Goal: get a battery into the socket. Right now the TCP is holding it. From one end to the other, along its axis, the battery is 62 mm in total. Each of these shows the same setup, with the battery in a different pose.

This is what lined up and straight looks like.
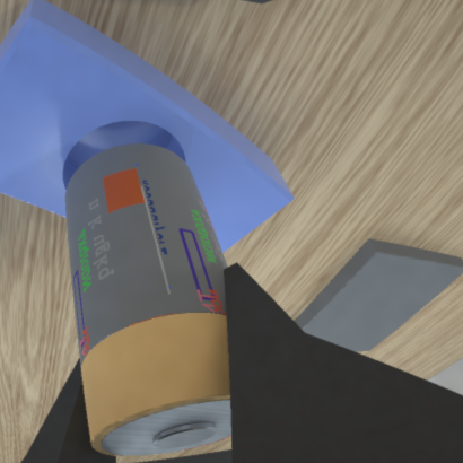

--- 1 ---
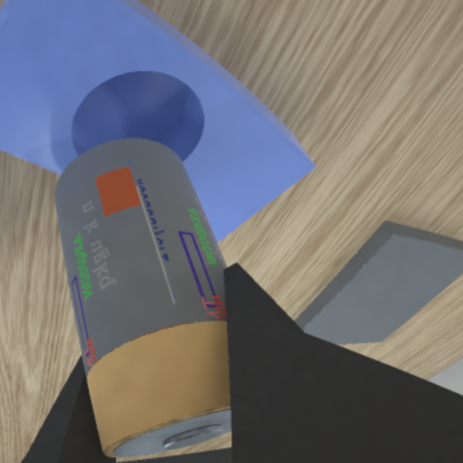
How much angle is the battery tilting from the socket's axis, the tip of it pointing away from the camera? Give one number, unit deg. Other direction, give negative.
-5.4
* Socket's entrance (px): (139, 129)

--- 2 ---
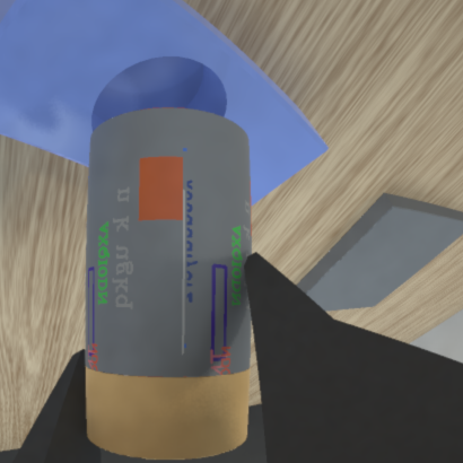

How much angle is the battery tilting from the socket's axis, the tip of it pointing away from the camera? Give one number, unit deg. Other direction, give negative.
-22.1
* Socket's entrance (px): (161, 115)

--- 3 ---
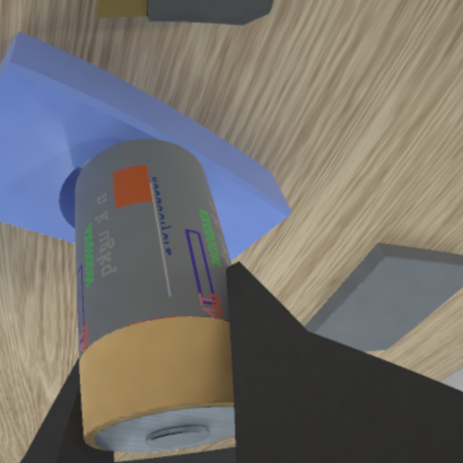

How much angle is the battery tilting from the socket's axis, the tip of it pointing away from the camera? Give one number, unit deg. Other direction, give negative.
-0.9
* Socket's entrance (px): (118, 199)

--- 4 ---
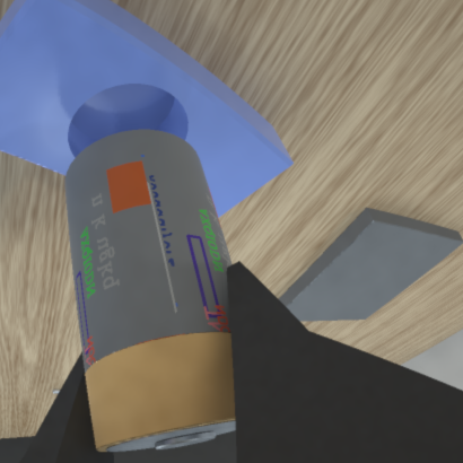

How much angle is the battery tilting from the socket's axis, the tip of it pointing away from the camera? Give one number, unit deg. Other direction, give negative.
-5.0
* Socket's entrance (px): (128, 134)

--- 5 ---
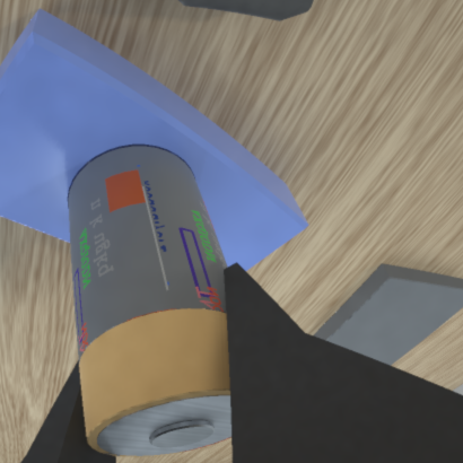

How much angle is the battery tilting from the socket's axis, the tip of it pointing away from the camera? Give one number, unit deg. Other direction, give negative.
0.1
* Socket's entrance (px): (132, 198)

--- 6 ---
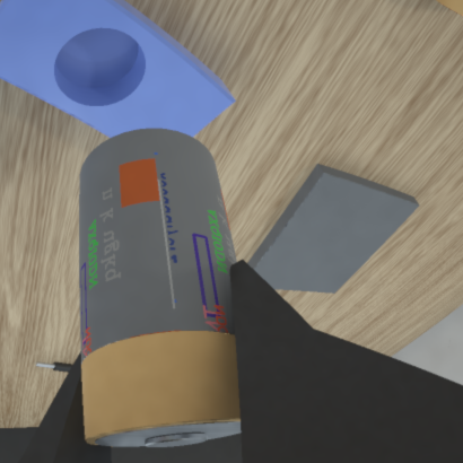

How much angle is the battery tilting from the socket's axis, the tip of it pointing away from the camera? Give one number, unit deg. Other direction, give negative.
-7.6
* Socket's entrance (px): (100, 68)

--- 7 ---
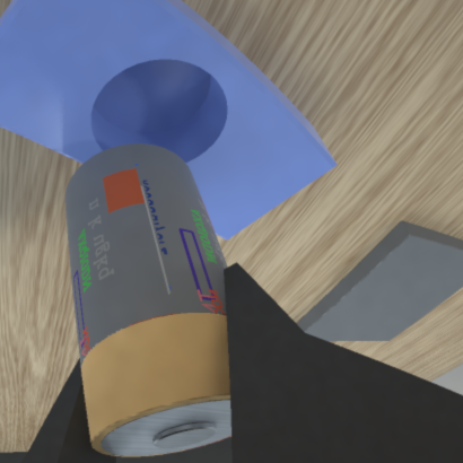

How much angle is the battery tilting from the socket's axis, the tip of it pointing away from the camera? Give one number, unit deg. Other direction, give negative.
1.8
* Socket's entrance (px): (160, 119)
